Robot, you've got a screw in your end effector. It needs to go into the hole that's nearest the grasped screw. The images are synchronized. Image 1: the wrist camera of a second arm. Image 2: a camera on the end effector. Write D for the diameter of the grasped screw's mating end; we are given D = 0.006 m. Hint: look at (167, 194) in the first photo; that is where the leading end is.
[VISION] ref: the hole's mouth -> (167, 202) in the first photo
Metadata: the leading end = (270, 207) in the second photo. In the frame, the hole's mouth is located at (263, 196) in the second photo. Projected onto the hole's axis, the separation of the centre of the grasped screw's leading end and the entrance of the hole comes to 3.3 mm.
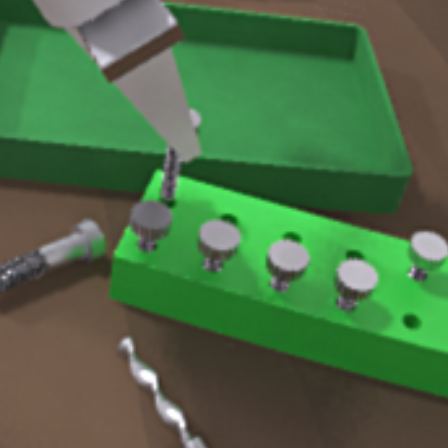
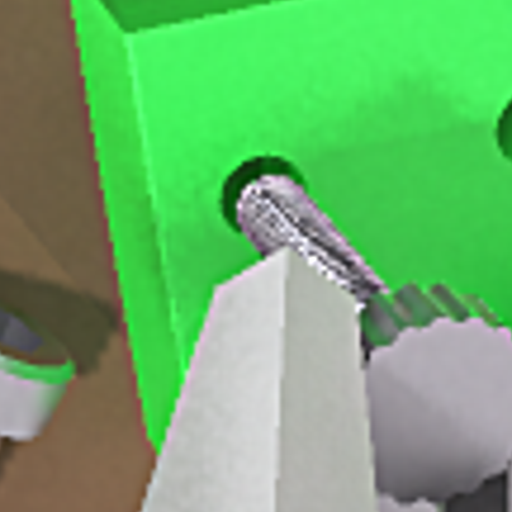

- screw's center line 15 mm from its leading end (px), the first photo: (172, 163)
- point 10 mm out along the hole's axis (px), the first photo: (170, 182)
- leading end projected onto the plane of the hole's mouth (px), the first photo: (166, 200)
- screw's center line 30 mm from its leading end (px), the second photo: (406, 373)

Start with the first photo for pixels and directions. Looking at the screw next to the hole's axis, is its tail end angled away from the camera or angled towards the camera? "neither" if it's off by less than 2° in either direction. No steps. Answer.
neither

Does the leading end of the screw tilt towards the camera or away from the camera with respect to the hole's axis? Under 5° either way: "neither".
neither

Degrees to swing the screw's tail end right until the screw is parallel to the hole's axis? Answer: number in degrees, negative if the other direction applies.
0
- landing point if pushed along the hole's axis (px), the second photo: (258, 191)

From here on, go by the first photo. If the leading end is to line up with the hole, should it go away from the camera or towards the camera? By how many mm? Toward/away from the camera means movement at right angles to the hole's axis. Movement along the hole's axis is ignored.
towards, 0.6 mm
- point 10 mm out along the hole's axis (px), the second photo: (302, 245)
